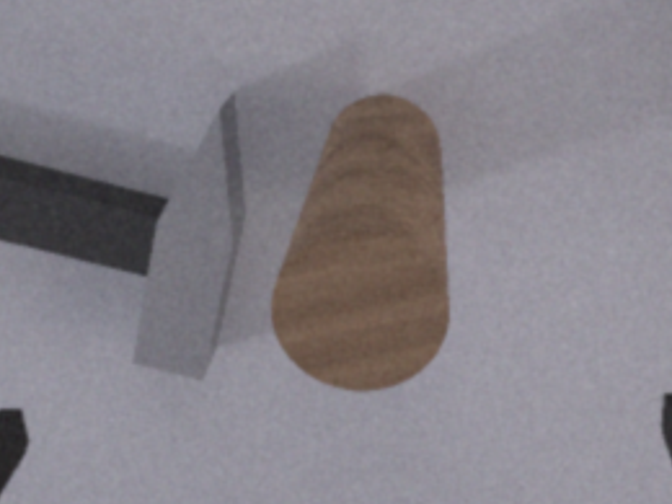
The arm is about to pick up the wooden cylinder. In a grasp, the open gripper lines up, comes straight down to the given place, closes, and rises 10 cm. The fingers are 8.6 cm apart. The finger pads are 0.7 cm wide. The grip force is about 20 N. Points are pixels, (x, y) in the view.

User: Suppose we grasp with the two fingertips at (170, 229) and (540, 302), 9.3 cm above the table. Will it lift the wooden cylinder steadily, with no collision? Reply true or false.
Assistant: true
